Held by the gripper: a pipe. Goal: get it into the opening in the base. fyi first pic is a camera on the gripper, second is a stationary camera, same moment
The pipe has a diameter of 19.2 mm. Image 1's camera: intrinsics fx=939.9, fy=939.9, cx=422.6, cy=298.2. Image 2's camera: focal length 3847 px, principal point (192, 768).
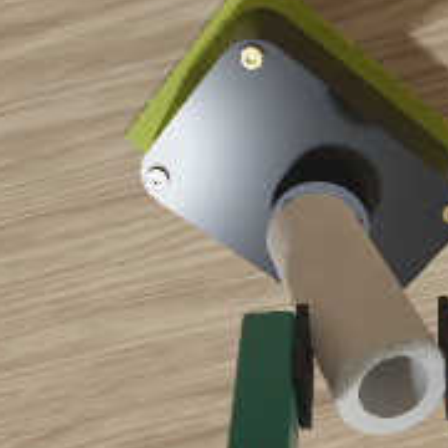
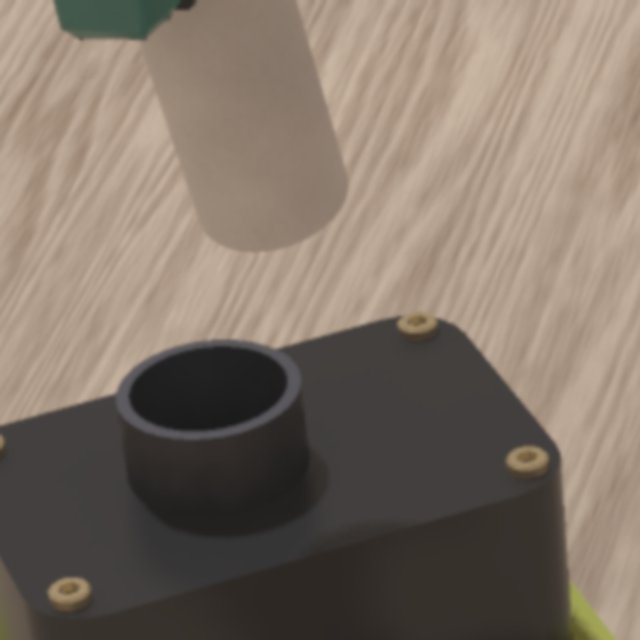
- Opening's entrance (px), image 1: (319, 228)
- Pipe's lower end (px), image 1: (312, 236)
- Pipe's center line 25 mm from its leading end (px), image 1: (344, 294)
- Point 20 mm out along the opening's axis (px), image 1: (317, 267)
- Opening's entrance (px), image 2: (208, 388)
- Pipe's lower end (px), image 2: (272, 197)
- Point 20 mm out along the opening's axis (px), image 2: (190, 254)
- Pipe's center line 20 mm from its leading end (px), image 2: (234, 75)
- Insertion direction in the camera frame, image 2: [0.11, 0.79, 0.60]
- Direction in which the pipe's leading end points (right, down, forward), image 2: [0.24, 0.62, 0.75]
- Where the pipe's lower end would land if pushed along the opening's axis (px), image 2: (297, 407)
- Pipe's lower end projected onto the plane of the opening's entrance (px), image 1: (316, 177)
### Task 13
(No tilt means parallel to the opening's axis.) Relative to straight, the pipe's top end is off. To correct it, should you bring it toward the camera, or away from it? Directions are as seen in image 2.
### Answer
away
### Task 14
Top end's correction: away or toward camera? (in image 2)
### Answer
away
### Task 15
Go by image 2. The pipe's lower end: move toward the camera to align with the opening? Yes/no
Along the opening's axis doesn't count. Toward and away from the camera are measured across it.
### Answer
No
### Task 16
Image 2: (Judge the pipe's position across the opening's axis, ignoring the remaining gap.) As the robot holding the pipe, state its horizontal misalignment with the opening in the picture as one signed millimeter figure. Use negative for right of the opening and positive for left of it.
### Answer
-11 mm
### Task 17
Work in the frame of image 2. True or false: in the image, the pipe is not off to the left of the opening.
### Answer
True
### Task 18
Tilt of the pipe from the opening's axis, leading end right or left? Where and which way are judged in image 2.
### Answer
Right
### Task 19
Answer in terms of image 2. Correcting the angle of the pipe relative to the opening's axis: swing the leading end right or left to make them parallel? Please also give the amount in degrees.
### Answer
8° left
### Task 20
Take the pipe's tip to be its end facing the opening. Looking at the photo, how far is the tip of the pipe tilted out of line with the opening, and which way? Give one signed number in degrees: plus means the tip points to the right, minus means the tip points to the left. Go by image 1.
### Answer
-15°
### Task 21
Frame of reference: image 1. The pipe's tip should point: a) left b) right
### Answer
b
